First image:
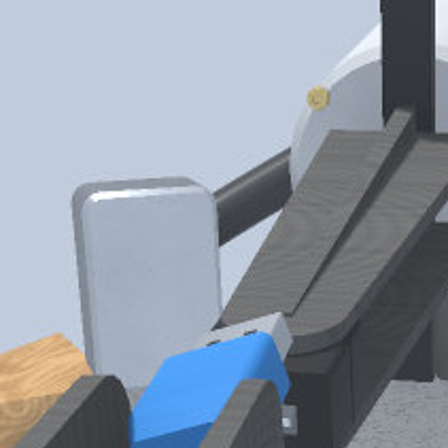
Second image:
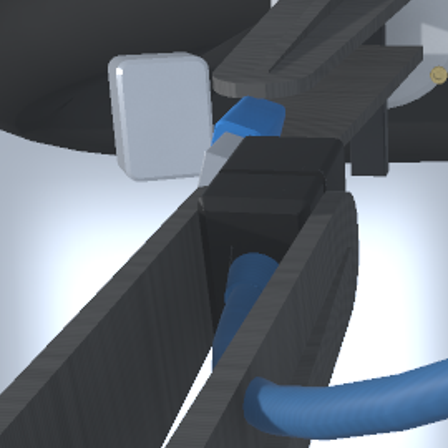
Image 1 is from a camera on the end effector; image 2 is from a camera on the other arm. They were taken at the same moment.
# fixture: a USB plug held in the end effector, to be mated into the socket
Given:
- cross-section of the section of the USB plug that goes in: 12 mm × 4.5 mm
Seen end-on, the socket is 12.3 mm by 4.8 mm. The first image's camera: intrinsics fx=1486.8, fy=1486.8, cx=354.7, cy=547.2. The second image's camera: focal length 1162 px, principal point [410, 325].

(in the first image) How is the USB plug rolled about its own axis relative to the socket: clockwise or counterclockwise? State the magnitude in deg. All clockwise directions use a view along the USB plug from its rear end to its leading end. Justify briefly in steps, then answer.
Across its leading end, its midline runs from [240, 322] to [252, 352]
Matched to the socket, that would run from [245, 321] to [247, 353]
So it's rolled about 17° counterclockwise
Answer: Counterclockwise, 17 degrees
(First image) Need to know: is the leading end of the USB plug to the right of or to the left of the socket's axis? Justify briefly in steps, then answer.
Leading end at [246, 337], socket at [256, 417]
Gap along the axis ≈ 15.0 mm
Pushed straight in, it lands at [275, 298]
Its miss has a component of 22.3 px right
Scale that way ≈ 6.65 px/mm
Offset = 22.3 / 6.65 = 3.4 mm
Answer: Right
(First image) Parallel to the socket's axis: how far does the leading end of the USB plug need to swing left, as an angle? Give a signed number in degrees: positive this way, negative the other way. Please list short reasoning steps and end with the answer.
Leading end at [246, 337]
30 mm back along its center line: [194, 434]
If it were straight, that would be at [176, 434]
The difference has a component of 17.3 px right
At about 8.23 px/mm, that's 17.3 / 8.23 = 2.1 mm
Its rear end leans asin(2.1 / 30) = 4° that way, so its leading end points left
Answer: -4
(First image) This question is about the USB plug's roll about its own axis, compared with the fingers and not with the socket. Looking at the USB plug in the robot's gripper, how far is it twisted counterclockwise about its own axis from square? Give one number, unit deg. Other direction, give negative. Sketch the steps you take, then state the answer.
Across its leading end, its midline runs from [240, 322] to [252, 352]
Square in the fingers, that would run from [245, 321] to [247, 353]
So it's rolled about 17° counterclockwise
Answer: 17
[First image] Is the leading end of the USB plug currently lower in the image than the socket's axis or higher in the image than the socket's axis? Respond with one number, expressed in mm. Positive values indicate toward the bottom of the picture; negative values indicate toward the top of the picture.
-19.1
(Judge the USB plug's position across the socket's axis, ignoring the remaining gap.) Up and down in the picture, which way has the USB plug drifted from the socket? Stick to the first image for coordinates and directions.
Up
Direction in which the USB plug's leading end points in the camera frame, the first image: [0.14, -0.50, 0.86]
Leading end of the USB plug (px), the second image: [210, 188]
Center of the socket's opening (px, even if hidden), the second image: [297, 207]
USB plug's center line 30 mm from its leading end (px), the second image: [256, 136]
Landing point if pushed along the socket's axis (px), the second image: [182, 225]
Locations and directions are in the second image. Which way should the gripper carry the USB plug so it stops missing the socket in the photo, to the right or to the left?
It should carry it to the right.
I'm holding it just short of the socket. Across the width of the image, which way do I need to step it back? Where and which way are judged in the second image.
To the right.
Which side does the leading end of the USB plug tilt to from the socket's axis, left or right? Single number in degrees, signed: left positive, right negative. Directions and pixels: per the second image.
0
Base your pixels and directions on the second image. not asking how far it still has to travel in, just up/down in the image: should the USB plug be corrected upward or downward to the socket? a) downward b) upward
b
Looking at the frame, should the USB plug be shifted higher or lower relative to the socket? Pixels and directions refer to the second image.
Higher
